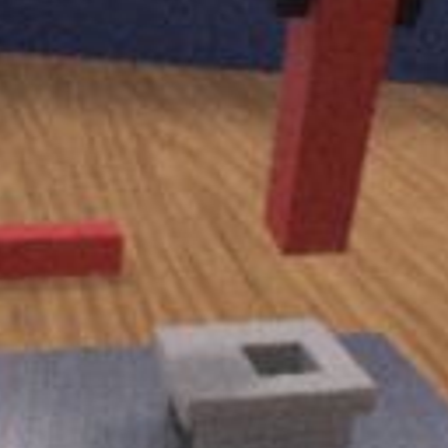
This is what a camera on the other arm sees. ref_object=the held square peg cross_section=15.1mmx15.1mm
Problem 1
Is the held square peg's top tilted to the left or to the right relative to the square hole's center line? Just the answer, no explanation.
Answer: Right
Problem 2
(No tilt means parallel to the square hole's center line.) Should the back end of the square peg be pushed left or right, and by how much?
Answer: Left, 2°
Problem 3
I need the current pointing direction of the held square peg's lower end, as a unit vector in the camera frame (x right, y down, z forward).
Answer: [-0.17, 0.81, 0.56]
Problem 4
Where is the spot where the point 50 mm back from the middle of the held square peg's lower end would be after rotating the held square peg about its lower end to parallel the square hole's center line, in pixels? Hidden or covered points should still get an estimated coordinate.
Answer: (331, 8)
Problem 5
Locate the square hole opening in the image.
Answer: (281, 357)
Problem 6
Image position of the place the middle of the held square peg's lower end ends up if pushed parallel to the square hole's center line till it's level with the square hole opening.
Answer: (290, 353)
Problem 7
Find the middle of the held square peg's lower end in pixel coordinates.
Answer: (304, 237)
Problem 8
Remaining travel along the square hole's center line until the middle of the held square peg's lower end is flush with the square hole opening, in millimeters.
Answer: 29.4 mm
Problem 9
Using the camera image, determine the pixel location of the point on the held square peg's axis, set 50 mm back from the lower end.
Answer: (339, 20)
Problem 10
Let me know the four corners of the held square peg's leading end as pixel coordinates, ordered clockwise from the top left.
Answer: (262, 221), (324, 219), (346, 253), (282, 257)
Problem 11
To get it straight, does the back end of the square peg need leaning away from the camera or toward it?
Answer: Away from the camera
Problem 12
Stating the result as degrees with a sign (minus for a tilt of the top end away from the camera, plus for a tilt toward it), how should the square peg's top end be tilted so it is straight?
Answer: -12°
